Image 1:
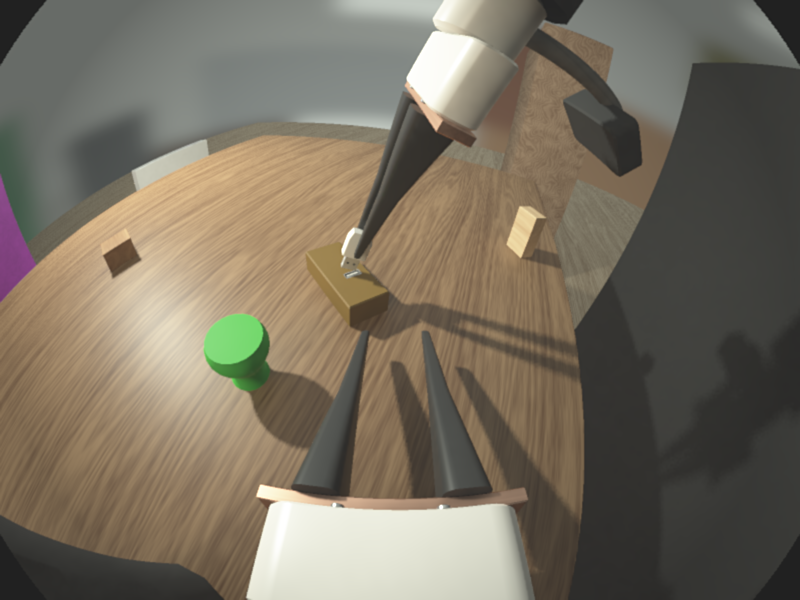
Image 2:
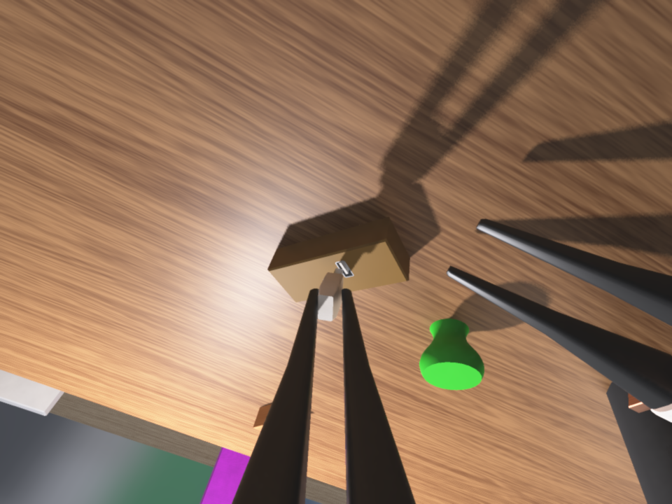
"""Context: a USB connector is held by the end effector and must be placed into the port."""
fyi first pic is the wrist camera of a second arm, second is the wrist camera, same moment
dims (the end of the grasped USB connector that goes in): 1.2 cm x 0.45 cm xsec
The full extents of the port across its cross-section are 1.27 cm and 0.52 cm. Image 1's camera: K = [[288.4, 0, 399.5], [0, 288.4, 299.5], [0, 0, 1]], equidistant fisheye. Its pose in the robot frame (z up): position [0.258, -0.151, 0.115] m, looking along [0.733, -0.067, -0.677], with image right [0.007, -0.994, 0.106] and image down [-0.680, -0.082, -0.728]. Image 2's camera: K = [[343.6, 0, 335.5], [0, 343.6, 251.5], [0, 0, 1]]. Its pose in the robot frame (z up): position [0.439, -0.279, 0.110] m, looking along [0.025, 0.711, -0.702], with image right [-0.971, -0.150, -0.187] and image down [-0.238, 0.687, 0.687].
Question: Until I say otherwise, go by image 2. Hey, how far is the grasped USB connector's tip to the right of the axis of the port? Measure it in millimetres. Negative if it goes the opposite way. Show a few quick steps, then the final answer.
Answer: Leading end at (338, 277), port at (344, 269)
Gap along the axis ≈ 4.1 mm
Pushed straight in, it lands at (340, 272)
Its miss has a component of 3.7 px to the left
Scale that way ≈ 1.68 px/mm
Offset = 3.7 / 1.68 = 2.2 mm
=> -2.2
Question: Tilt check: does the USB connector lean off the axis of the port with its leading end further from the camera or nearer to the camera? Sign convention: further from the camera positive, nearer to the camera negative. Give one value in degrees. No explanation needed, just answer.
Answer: 19
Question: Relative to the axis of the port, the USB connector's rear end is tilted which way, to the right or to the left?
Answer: left
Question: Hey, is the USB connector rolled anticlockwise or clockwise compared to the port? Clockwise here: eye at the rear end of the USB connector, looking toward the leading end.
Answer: clockwise
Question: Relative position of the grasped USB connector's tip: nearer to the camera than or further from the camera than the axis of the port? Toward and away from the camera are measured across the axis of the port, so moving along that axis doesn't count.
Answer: further
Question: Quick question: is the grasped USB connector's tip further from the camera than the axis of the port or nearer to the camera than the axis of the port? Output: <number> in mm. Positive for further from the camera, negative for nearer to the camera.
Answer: 3.6
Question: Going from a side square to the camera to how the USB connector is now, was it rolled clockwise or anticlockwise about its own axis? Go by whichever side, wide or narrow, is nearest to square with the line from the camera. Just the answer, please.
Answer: anticlockwise
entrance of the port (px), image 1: (352, 273)
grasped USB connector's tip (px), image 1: (348, 267)
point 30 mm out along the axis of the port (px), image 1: (352, 241)
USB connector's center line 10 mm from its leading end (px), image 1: (352, 257)
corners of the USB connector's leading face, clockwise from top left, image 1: (341, 264), (355, 267), (355, 271), (341, 267)
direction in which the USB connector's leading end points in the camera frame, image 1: [-0.42, 0.72, 0.55]
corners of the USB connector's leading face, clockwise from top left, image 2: (335, 267), (343, 268), (342, 286), (334, 285)
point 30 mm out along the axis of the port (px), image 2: (335, 309)
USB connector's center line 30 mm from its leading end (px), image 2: (326, 304)
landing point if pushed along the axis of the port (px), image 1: (348, 271)
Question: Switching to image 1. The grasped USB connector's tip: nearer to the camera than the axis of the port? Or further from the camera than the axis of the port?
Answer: further
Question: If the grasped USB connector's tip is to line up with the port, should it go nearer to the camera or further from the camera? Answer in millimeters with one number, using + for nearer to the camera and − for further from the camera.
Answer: 2.7
